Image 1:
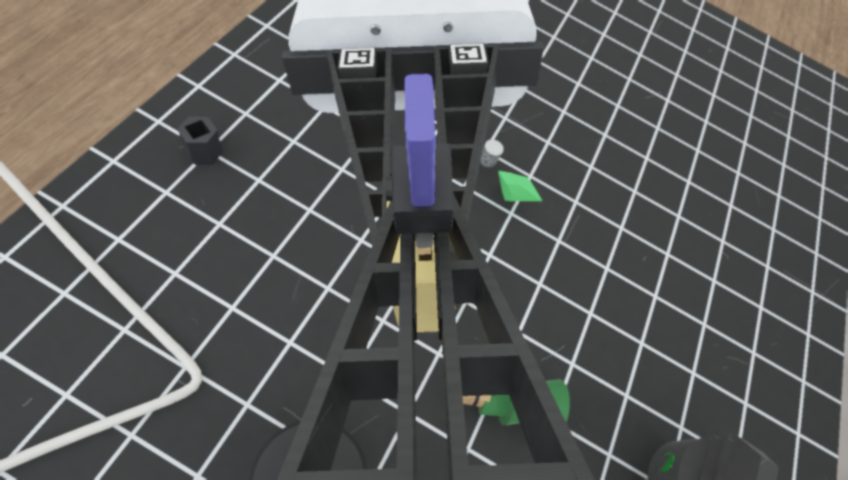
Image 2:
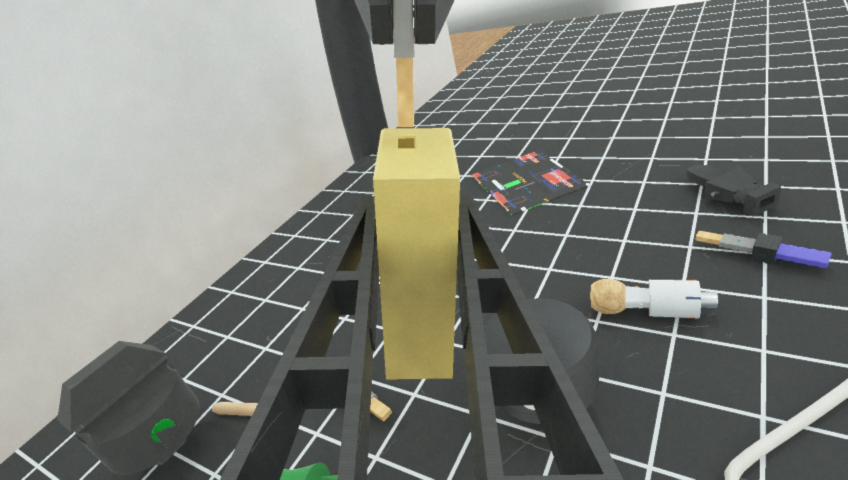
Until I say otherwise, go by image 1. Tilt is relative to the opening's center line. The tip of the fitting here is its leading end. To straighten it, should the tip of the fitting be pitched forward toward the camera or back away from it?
The tip should be pitched forward toward the camera.
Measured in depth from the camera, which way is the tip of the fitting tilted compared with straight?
Away from the camera
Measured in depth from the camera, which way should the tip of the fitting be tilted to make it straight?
Toward the camera
